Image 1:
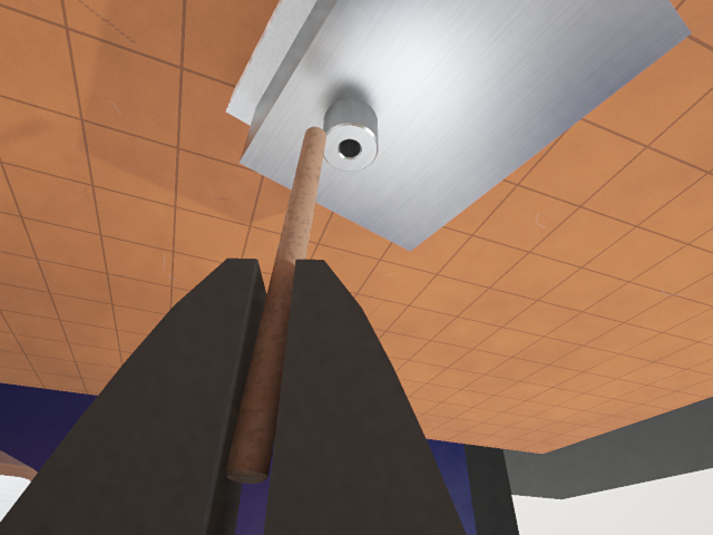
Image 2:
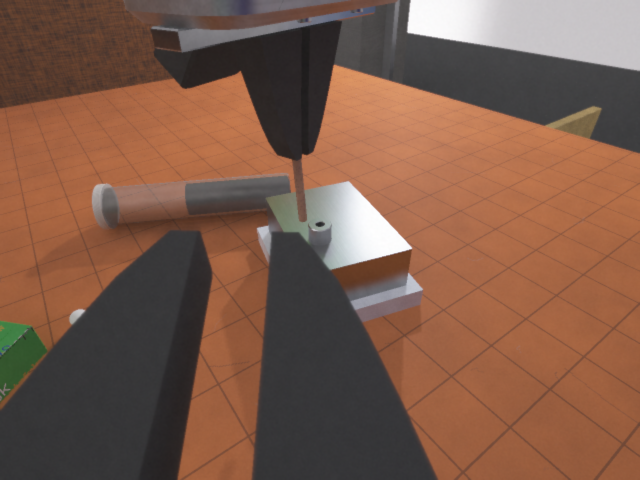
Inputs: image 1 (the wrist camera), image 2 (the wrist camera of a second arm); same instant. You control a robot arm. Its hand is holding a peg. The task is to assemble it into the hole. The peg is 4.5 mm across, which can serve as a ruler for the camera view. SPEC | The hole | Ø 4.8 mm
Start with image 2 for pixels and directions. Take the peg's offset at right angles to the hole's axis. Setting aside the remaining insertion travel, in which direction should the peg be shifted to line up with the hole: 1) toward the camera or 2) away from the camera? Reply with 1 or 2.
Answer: 2
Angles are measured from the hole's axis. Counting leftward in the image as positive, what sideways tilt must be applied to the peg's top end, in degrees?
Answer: -2.8°
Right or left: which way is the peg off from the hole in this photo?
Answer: It's off to the left.
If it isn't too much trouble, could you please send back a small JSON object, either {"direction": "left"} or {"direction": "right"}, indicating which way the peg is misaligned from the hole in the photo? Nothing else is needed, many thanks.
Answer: {"direction": "left"}
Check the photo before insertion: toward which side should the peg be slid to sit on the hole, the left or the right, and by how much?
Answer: The right, 8.9 mm
